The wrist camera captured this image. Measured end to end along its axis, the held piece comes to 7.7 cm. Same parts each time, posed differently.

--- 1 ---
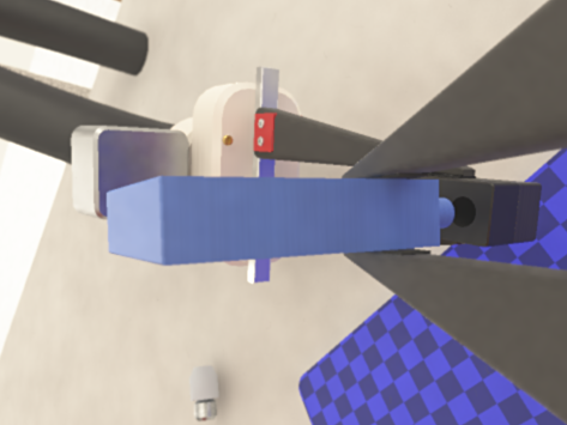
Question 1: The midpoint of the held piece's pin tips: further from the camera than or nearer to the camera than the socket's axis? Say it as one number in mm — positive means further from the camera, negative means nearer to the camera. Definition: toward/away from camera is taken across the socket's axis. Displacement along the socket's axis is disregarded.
0

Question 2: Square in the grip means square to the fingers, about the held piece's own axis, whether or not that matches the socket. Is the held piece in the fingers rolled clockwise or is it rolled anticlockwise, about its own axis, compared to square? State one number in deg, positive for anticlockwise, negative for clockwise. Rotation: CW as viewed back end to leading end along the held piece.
0

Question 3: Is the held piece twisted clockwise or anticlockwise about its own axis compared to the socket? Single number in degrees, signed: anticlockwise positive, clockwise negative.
9

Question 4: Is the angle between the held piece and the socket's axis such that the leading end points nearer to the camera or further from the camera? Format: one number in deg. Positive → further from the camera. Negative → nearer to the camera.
-7
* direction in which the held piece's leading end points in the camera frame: [0.87, -0.03, 0.50]

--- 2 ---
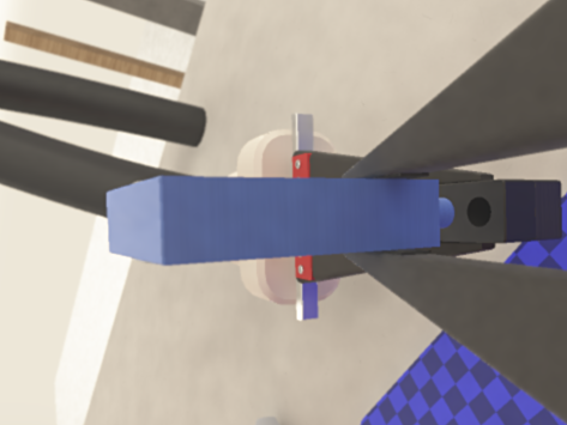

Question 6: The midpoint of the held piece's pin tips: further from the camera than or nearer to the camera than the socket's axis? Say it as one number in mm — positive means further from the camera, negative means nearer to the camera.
0

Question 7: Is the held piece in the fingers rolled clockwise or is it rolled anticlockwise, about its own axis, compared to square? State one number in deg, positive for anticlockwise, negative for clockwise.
0

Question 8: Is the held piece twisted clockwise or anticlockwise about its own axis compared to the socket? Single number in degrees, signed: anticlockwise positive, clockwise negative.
0

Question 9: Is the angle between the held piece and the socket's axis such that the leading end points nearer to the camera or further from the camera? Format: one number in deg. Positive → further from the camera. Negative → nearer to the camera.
0
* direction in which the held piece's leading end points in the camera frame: [0.87, -0.03, 0.50]
